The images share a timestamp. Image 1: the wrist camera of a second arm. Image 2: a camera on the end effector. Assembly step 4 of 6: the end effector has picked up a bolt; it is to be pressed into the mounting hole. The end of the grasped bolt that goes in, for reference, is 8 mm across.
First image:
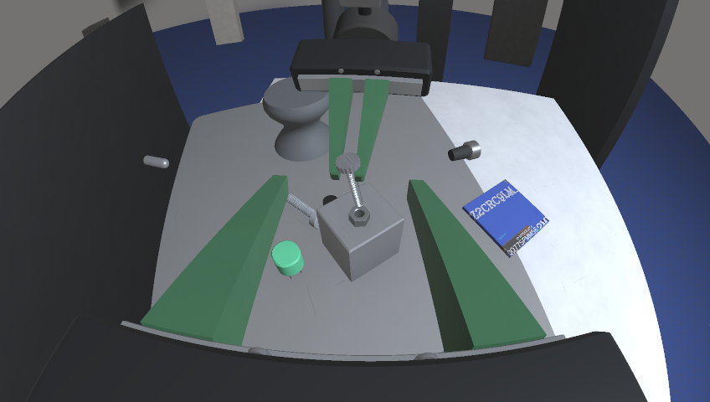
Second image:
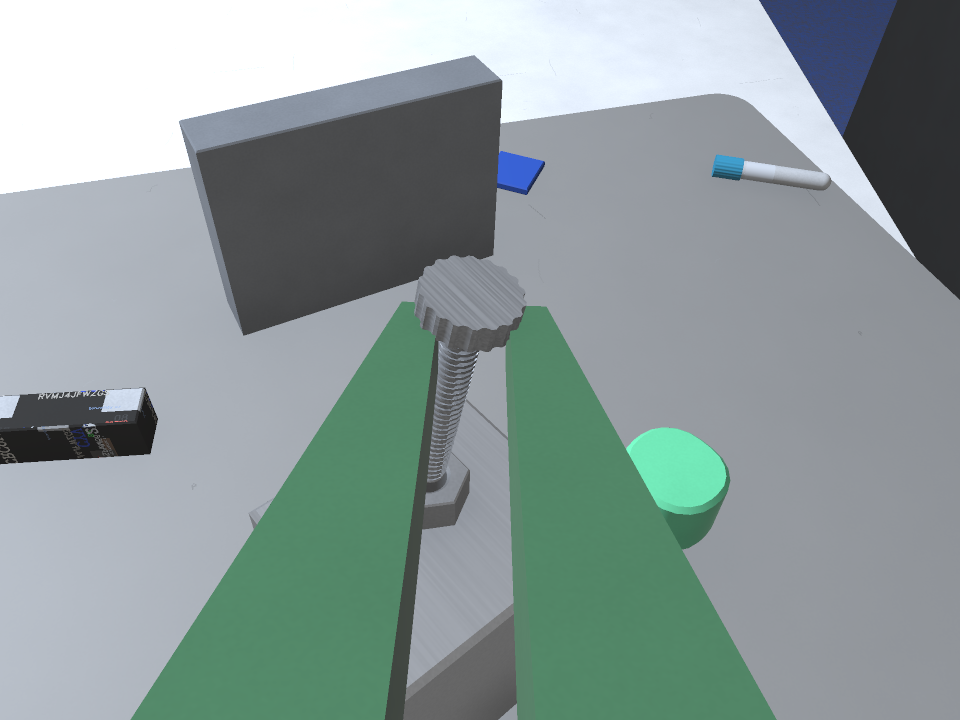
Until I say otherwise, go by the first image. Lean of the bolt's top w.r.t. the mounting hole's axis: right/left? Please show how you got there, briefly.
Lower end at (359, 203)
50 mm back along its center line: (348, 163)
If it were straight, that would be at (358, 163)
The difference has a component of 10.6 px left
At about 1.3 px/mm, that's 10.6 / 1.3 = 8.2 mm
Its top leans asin(8.2 / 50) = 9° that way, so its lower end points right
Final answer: left

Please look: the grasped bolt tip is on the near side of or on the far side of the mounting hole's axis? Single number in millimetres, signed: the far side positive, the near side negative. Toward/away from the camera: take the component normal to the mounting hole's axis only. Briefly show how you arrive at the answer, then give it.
The first image: lower end at (359, 203), mounting hole at (359, 213)
The second image: lower end at (428, 469), mounting hole at (428, 474)
Let g be the gap along the axis, d the offset away from the first image's camera, and s the offset to the right in the first image
s ≈ 0.2 mm
In the first image it looks 8.2 mm out along the axis: 0.6 g + 0.8 d = 8.2
In the second image it looks 1.2 mm out along the axis: 0.58 g - 0.82 d - 0.03 s = 1.2
Solving: g = 8.0 mm, d = 4.2 mm
Final answer: 4.2

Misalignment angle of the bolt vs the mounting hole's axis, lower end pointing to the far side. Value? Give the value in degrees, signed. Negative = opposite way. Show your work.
Lower end at (359, 203)
50 mm back along its center line: (348, 163)
If it were straight, that would be at (358, 163)
The difference has a component of 0.6 px to the far side
At about 0.89 px/mm, that's 0.6 / 0.89 = 0.7 mm
Its top leans asin(0.7 / 50) = 1° that way, so its lower end points to the near side
Final answer: -1
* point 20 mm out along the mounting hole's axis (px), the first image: (359, 199)
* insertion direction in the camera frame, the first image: [0.03, 0.64, 0.77]
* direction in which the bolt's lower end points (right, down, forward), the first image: [0.20, 0.64, 0.74]
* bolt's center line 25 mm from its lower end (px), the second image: (446, 395)
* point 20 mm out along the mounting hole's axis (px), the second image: (426, 420)
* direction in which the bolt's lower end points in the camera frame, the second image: [-0.19, 0.68, 0.71]
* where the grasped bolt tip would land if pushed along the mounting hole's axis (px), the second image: (428, 489)
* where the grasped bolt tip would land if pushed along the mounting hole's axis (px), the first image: (359, 209)
